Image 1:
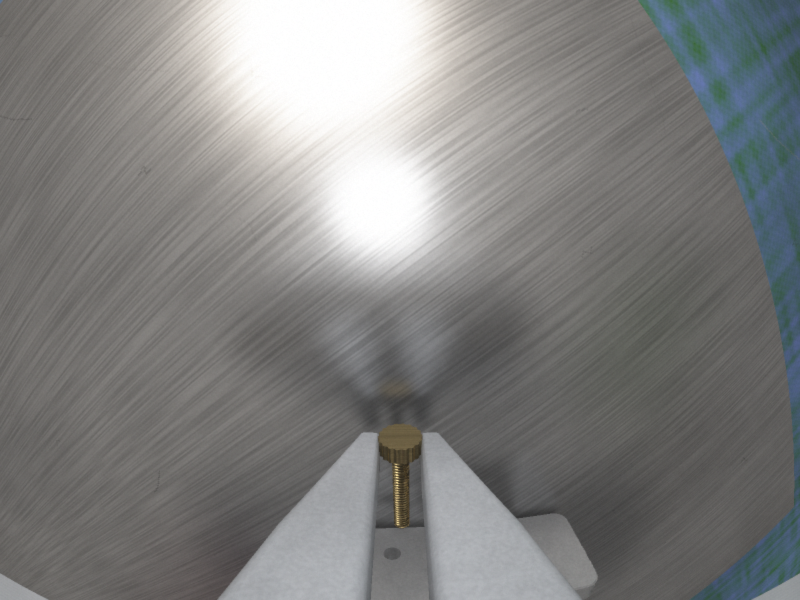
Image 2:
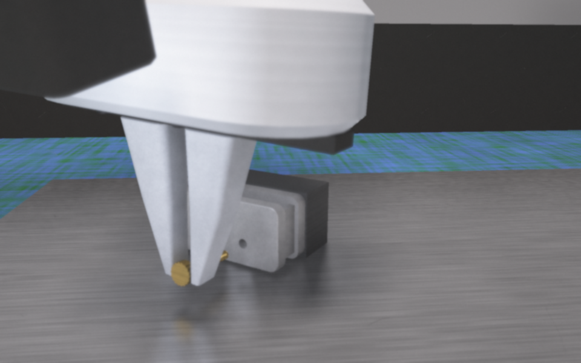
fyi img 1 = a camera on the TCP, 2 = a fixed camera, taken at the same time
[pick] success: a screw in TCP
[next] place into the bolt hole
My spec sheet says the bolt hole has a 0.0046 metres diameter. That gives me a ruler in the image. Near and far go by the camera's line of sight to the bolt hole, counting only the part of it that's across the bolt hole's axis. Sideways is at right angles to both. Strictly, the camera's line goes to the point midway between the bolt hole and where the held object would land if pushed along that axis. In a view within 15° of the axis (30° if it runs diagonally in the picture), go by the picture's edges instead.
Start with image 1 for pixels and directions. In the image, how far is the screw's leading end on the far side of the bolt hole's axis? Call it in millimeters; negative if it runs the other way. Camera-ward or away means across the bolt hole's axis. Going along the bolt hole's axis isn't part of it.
2.3
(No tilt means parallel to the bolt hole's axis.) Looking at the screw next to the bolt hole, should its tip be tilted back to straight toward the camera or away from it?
Its tip should be tilted back toward the camera.
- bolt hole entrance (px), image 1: x=392, y=553
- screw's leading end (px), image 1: x=401, y=523
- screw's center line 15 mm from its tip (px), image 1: x=401, y=482
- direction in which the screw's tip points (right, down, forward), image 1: [0.02, 0.95, 0.32]
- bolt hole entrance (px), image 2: x=242, y=243
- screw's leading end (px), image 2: x=225, y=254
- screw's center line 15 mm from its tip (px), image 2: x=203, y=264
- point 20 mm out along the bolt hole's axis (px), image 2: x=214, y=259
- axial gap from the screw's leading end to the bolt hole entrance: 9.5 mm
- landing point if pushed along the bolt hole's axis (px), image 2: x=238, y=247
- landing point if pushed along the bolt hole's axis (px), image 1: x=401, y=547
